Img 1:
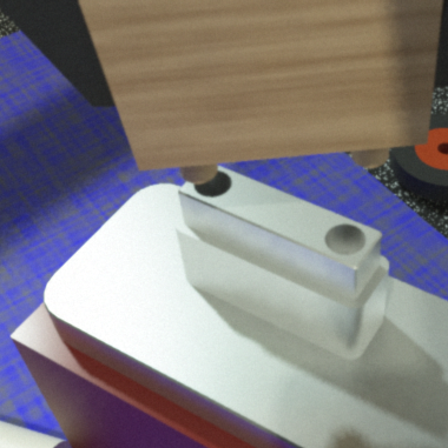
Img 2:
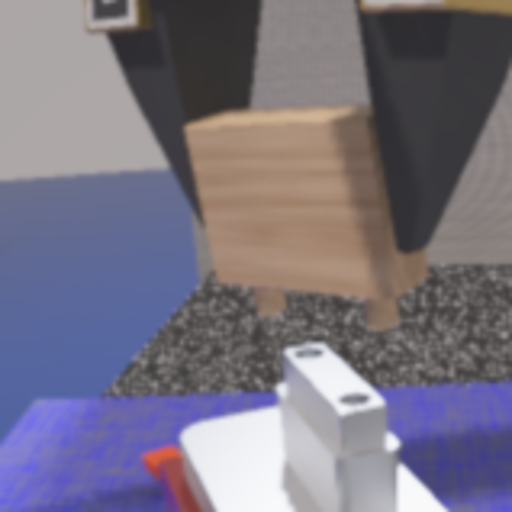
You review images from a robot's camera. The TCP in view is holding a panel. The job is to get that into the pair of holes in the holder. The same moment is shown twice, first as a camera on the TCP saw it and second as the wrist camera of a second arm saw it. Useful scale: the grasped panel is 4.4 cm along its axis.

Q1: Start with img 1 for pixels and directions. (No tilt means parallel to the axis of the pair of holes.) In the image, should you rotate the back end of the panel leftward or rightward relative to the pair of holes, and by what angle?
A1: Rightward, 3°

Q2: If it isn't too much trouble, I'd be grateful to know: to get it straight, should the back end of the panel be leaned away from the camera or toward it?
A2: Away

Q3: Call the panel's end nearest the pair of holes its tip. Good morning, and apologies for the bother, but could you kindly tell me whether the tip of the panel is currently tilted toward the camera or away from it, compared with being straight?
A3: Away

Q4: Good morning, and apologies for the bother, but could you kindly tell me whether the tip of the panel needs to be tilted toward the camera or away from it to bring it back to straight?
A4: Toward

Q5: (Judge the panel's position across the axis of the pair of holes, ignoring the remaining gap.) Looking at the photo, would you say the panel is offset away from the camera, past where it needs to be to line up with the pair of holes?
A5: No

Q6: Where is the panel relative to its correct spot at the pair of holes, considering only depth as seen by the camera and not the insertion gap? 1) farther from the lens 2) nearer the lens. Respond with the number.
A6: 2

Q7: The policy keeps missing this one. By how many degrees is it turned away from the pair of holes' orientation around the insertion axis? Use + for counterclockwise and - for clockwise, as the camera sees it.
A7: 34°

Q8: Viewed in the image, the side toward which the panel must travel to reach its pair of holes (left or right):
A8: Left

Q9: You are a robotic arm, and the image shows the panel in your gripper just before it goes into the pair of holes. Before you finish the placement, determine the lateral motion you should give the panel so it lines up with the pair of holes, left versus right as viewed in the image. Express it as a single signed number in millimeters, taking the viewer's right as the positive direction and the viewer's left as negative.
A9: -1.9 mm
